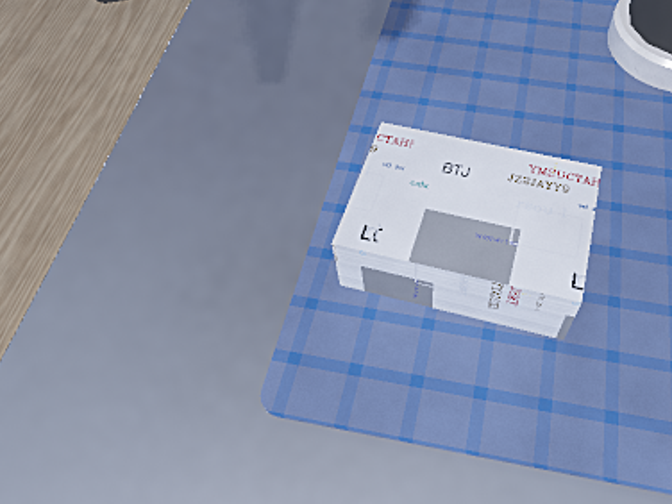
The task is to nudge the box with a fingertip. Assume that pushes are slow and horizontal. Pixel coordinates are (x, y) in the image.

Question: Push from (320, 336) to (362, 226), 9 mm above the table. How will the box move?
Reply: It slides, and turns clockwise by about 25° (seen from above).
